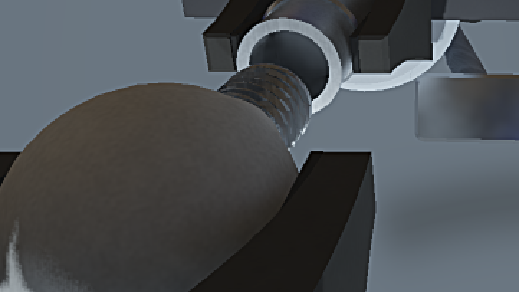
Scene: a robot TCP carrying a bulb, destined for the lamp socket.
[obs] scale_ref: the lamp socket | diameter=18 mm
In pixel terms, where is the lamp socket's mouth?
(289, 68)

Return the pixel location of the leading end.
(271, 102)

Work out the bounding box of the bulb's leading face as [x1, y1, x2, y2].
[232, 65, 310, 137]

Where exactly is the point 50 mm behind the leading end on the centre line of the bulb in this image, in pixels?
(107, 278)

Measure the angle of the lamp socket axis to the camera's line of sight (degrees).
27 degrees

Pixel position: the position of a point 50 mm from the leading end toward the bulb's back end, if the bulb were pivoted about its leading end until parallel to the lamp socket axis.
(129, 279)

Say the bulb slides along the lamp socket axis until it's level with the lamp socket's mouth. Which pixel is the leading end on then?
(299, 66)

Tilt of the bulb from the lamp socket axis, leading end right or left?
right

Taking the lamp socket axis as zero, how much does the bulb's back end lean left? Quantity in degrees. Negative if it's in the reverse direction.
3

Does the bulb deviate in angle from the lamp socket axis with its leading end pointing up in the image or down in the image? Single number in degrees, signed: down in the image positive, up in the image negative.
0

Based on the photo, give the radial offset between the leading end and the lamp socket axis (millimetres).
2.5 mm
